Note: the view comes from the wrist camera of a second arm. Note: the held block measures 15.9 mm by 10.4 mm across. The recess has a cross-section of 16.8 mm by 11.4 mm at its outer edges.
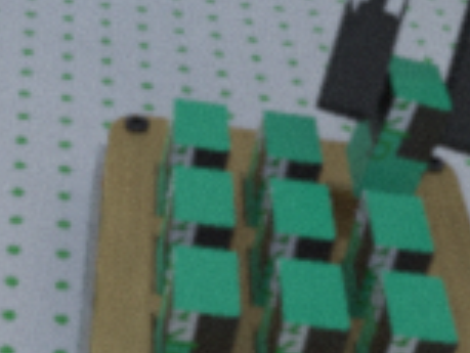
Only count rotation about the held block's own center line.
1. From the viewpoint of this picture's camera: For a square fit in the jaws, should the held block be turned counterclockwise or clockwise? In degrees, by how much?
Clockwise, 8°
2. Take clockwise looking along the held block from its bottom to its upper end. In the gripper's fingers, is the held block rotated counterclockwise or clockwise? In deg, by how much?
Clockwise, 8°
